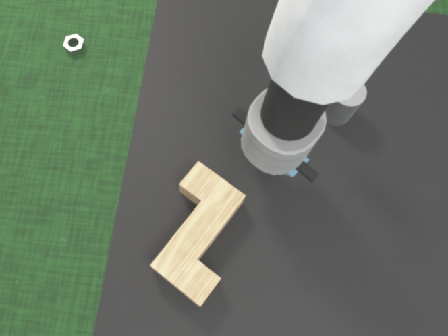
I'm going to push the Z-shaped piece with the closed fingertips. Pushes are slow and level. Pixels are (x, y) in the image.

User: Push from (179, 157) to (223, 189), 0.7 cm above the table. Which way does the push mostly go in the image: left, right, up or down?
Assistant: right

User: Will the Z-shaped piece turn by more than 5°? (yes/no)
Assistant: yes
